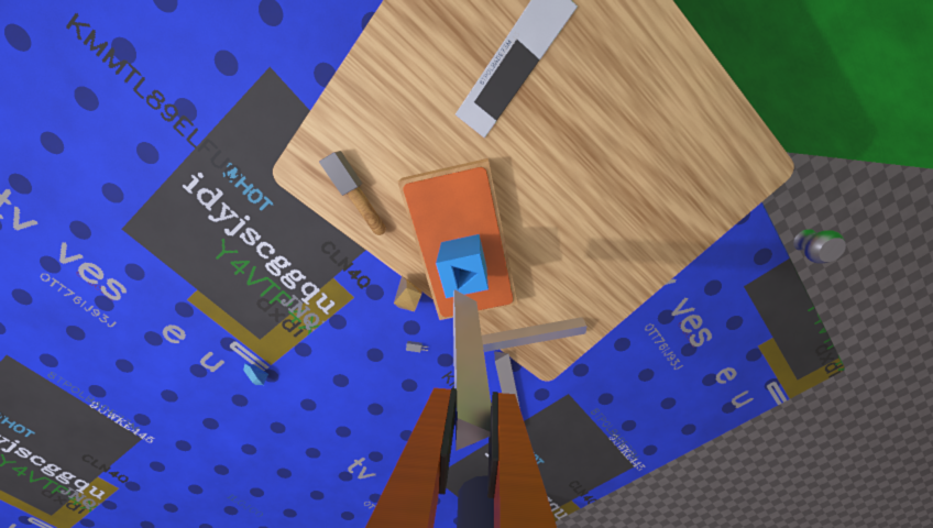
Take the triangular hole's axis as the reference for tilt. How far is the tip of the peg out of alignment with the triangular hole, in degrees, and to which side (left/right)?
4 degrees, left

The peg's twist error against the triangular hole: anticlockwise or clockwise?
The twist error is clockwise.
